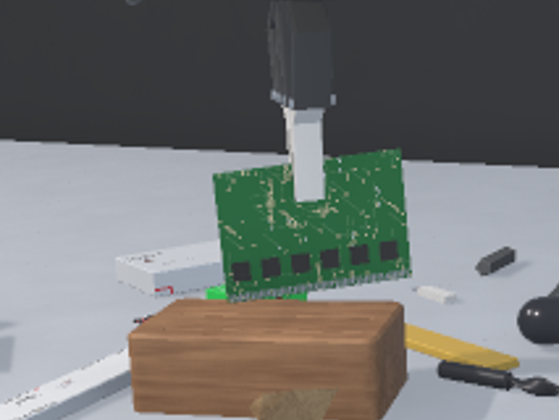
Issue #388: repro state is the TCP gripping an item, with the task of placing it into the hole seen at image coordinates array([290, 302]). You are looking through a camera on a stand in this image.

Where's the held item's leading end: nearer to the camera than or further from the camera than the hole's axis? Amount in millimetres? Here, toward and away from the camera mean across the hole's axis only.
Unclear from this view: probably between 11.0 mm nearer and 10.0 mm further. A closer look or another angle would help.
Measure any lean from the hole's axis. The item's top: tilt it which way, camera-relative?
Away from the camera.
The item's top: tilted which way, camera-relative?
Toward the camera.
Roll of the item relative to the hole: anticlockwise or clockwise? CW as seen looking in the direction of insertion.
anticlockwise
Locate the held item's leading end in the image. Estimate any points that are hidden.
[320, 290]
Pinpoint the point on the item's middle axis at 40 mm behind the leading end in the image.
[311, 206]
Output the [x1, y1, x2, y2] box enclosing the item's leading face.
[231, 276, 407, 303]
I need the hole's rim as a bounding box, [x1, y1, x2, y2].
[203, 300, 381, 304]
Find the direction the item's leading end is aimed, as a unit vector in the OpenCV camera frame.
[0.12, 0.98, 0.18]
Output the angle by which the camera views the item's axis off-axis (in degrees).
74°
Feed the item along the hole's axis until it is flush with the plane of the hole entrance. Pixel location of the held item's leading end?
[320, 297]
